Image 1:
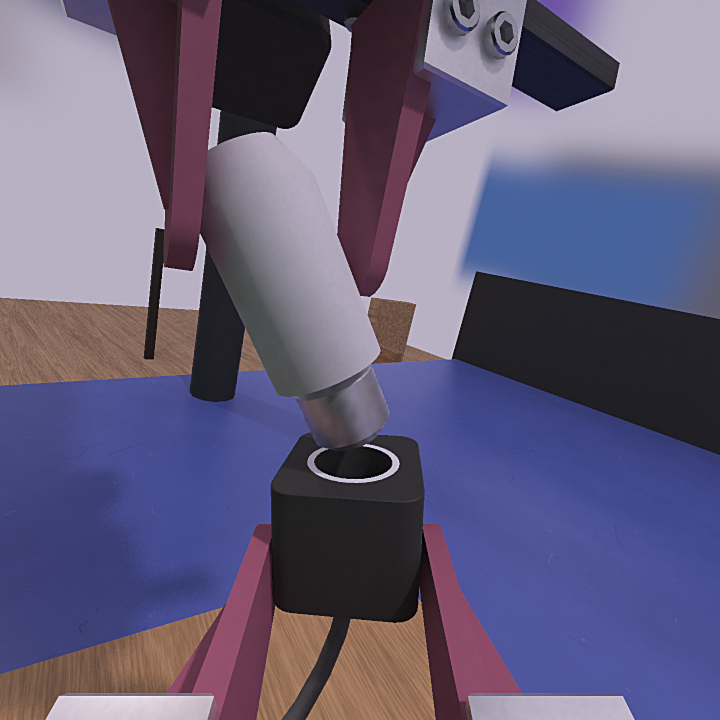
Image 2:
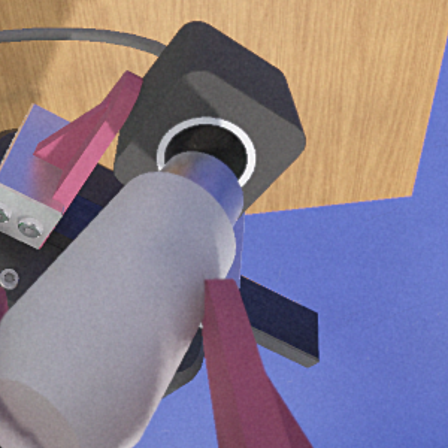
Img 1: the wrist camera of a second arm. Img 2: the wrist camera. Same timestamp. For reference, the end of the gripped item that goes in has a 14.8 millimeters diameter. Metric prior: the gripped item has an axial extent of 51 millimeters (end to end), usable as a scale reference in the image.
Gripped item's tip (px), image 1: [356, 434]
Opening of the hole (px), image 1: [353, 460]
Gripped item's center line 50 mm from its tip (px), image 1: [238, 158]
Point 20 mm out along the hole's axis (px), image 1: [355, 358]
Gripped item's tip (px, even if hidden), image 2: [205, 184]
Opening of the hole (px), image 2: [205, 159]
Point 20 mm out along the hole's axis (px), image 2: [210, 237]
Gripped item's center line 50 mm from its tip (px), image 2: [35, 423]
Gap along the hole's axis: 6 mm
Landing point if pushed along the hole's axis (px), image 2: [204, 164]
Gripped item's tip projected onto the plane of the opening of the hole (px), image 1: [355, 463]

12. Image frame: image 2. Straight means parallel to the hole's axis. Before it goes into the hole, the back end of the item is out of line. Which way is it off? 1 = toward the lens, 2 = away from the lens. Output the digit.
1

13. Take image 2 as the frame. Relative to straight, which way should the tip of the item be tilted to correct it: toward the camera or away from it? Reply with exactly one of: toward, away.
toward

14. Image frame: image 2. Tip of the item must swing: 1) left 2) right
1

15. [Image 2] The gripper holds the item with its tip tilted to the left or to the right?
The tip is tilted to the right.

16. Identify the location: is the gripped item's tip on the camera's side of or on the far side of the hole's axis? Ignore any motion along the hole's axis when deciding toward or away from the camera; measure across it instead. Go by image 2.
Far side

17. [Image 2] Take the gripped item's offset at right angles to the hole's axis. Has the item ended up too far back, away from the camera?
Yes
